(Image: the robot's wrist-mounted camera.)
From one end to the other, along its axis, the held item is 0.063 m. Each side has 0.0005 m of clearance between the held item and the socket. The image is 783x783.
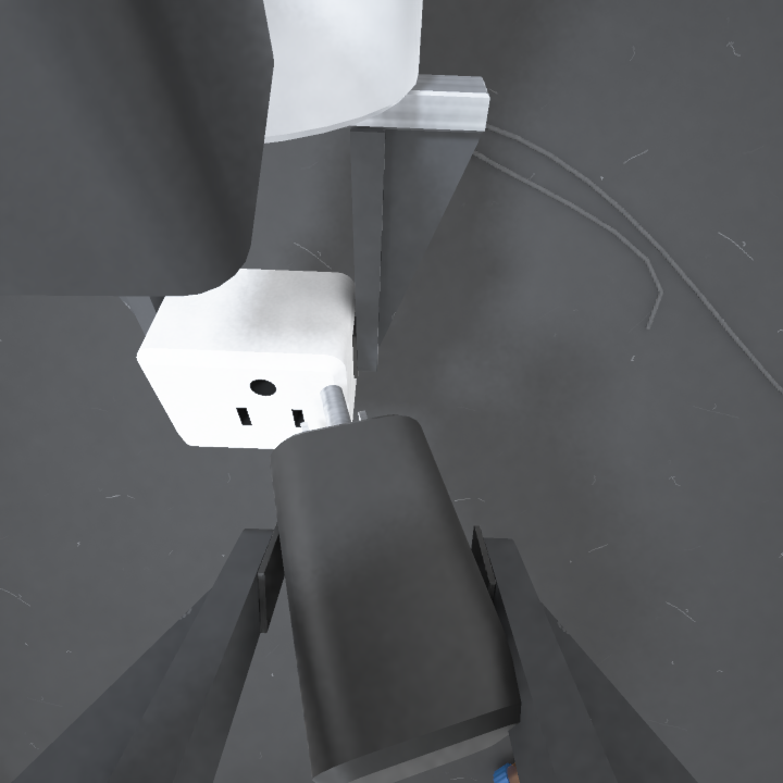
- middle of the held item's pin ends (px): [332, 409]
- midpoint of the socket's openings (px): [267, 404]
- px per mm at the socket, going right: 4.6
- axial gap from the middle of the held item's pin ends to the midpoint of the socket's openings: 3.5 mm
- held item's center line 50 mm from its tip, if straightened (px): [298, 677]
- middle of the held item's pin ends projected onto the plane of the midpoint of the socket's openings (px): [334, 396]

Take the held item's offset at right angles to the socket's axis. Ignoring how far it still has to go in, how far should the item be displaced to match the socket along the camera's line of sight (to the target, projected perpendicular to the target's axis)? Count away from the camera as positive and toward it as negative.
+7.0 mm

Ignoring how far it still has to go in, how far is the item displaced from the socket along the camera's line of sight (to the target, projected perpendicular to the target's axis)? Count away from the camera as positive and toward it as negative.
-7.0 mm

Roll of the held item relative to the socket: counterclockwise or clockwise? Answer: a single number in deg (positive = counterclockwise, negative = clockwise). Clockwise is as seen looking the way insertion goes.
-1

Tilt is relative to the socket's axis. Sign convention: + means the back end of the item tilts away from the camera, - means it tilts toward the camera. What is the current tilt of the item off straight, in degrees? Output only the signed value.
-7

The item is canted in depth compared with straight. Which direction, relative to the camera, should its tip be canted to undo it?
Toward the camera

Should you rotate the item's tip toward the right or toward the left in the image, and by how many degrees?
Toward the right, 16°

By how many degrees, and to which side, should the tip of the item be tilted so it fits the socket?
16° to the right
